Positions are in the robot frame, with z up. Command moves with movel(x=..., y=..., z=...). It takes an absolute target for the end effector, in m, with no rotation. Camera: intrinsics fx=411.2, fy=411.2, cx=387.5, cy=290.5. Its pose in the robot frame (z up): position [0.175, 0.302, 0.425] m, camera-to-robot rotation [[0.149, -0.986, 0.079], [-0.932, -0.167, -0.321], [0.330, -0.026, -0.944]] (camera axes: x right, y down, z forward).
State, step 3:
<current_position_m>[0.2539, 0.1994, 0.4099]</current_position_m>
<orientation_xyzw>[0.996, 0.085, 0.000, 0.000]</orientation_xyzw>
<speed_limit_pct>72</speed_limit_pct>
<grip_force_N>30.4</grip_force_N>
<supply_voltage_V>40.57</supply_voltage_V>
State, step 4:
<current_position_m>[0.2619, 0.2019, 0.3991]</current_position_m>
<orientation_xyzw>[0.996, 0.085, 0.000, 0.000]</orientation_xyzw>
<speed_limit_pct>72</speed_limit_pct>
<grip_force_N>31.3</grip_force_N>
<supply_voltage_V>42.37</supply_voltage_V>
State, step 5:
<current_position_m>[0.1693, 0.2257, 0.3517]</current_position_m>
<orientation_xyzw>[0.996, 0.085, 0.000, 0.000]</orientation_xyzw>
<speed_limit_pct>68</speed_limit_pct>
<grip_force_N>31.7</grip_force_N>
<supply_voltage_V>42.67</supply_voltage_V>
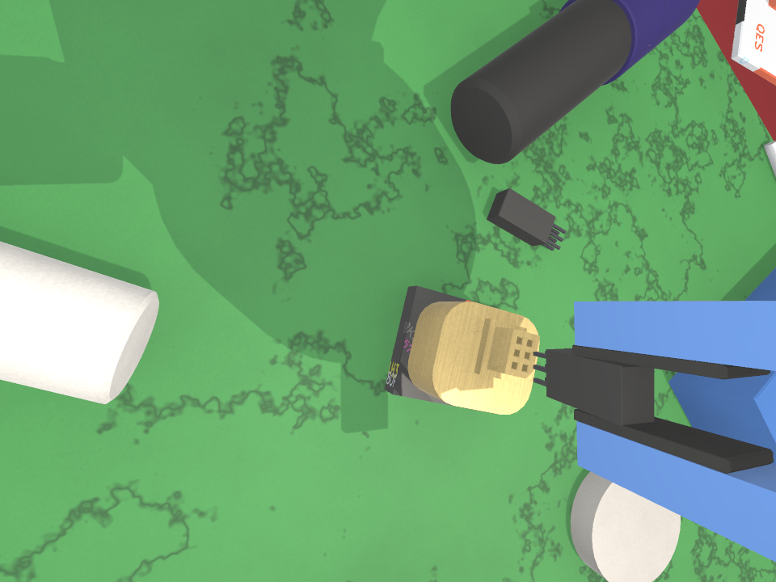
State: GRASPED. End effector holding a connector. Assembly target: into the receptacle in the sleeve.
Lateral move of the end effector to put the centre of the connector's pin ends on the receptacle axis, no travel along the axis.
movel(x=0.1716, y=0.2275, z=0.3517)

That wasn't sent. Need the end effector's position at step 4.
[0.2619, 0.2019, 0.3991]

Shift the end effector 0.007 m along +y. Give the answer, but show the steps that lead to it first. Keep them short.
Now at [0.1693, 0.2257, 0.3517]
Move by [0.0000, 0.0070, 0.0000]
x: 0.1693 + 0.0000 = 0.1693
y: 0.2257 + 0.0070 = 0.2327
z: 0.3517 + 0.0000 = 0.3517
=> movel(x=0.1693, y=0.2327, z=0.3517)
